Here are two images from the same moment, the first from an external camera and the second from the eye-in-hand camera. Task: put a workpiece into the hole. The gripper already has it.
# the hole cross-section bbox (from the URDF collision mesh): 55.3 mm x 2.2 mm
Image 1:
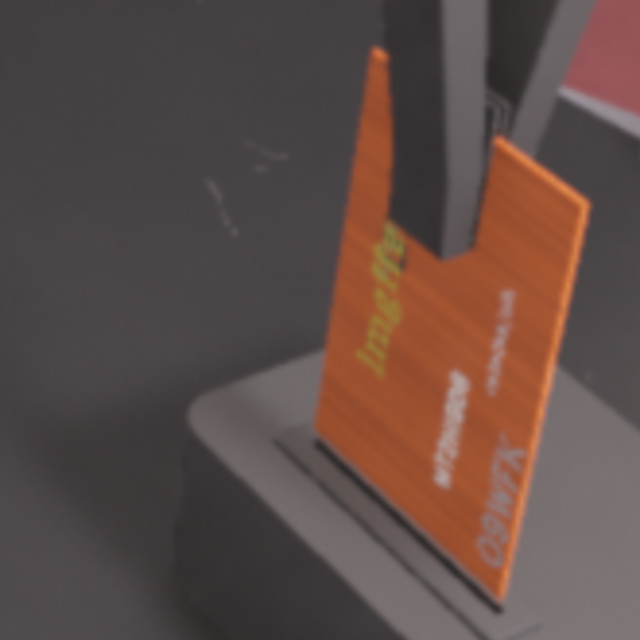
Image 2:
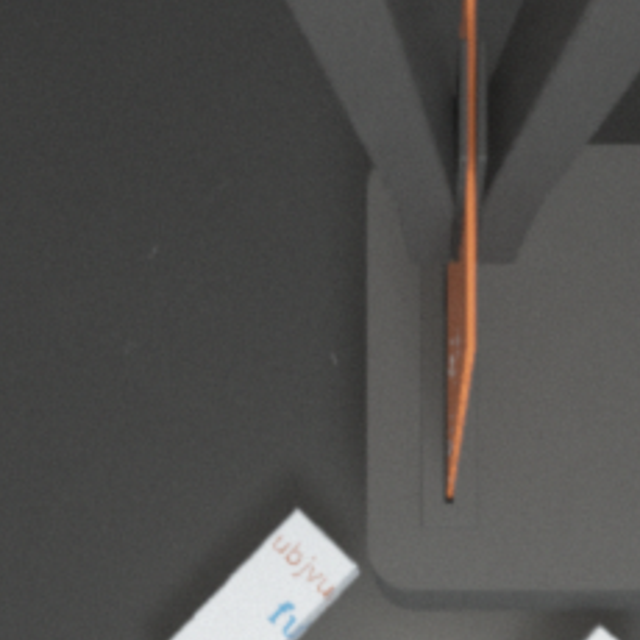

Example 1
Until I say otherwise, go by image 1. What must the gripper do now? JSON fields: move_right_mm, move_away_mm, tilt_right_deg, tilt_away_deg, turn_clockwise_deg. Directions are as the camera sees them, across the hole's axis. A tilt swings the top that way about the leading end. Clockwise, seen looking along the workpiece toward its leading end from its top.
{"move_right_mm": 0.0, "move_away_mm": 0.0, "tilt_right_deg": 0, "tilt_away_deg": 0, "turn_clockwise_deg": 0}
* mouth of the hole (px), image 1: [402, 522]
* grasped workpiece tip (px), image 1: [404, 511]
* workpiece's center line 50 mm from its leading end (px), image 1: [443, 295]
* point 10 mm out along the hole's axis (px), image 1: [409, 481]
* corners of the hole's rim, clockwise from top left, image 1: [307, 440], [316, 437], [504, 610], [495, 614]
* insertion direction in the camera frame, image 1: [-0.05, 0.84, 0.54]
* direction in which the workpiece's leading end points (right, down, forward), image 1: [-0.05, 0.84, 0.54]
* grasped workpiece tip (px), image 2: [449, 370]
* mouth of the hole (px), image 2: [449, 374]
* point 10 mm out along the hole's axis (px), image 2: [450, 358]
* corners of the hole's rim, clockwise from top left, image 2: [444, 247], [454, 247], [454, 502], [444, 502]
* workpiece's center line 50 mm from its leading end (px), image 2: [459, 265]
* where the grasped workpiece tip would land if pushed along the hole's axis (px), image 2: [449, 374]
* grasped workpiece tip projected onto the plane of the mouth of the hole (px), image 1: [402, 522]
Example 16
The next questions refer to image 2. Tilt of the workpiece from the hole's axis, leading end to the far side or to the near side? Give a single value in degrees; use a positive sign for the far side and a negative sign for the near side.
0
